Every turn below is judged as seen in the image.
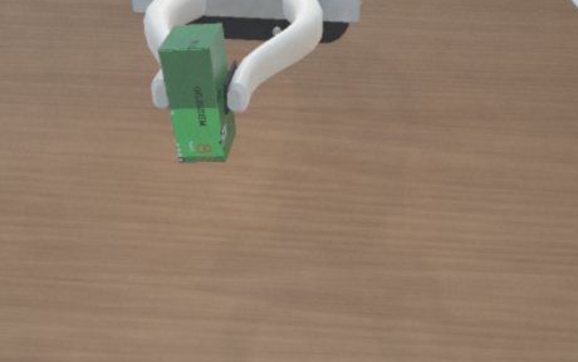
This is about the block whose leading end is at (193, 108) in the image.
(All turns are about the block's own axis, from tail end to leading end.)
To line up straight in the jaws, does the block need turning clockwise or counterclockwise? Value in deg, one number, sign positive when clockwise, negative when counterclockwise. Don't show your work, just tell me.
+5
